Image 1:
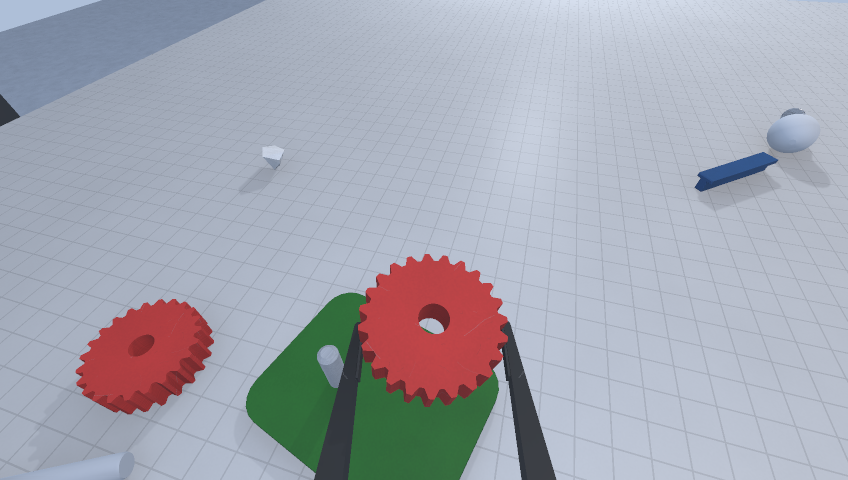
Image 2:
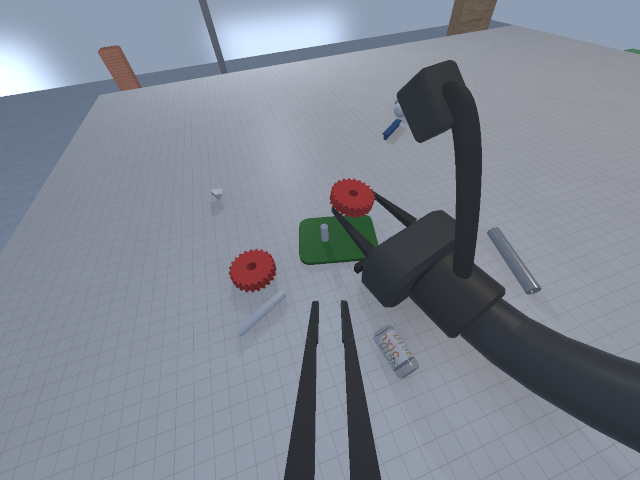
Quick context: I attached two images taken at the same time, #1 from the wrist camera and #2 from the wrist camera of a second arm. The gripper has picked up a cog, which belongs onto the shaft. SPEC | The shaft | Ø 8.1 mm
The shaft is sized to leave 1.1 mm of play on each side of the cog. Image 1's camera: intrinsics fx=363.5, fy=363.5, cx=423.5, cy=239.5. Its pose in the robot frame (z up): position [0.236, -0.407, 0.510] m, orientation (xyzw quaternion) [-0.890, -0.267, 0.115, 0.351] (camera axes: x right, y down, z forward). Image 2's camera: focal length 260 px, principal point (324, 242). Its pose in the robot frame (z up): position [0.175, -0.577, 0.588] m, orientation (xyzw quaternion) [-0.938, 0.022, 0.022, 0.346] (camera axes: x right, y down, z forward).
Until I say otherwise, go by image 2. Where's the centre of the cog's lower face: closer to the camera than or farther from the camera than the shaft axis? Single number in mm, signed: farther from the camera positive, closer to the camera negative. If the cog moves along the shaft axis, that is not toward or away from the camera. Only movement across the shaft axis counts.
24.1
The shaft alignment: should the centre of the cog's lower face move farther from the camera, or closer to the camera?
closer
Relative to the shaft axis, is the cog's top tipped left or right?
right
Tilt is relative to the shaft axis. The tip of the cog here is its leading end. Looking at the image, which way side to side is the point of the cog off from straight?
Left
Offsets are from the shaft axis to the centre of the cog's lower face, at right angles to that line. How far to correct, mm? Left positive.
30.3 mm
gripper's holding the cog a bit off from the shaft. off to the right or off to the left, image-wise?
to the right
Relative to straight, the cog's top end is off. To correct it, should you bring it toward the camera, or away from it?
away
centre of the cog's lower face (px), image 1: (429, 332)
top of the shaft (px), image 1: (326, 352)
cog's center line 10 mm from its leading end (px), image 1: (433, 322)
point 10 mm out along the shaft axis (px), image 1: (320, 339)
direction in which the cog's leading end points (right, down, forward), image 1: [-0.09, 0.55, 0.83]
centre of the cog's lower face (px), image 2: (350, 201)
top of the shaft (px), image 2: (324, 225)
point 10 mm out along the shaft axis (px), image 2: (323, 218)
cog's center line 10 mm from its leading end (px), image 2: (352, 195)
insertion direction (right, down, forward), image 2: [0.06, 0.65, 0.76]
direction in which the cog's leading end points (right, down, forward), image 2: [-0.13, 0.58, 0.80]
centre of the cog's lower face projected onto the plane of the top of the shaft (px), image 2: (350, 209)
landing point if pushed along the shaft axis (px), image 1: (430, 348)
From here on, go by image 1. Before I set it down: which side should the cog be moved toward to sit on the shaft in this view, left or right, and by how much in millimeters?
Left, 37.5 millimeters
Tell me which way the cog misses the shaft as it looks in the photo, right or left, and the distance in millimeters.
Right, 37.5 millimeters
